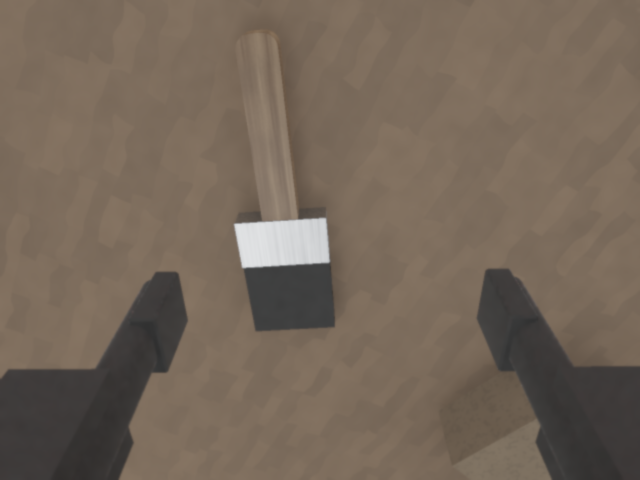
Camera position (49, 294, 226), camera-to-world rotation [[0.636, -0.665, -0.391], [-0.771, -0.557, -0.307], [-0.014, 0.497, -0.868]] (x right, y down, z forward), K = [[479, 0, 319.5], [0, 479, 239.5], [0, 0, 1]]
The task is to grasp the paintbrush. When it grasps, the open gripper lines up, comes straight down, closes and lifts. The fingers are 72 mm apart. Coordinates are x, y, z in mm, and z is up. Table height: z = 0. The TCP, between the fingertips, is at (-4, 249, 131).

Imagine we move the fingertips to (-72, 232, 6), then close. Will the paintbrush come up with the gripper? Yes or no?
Yes
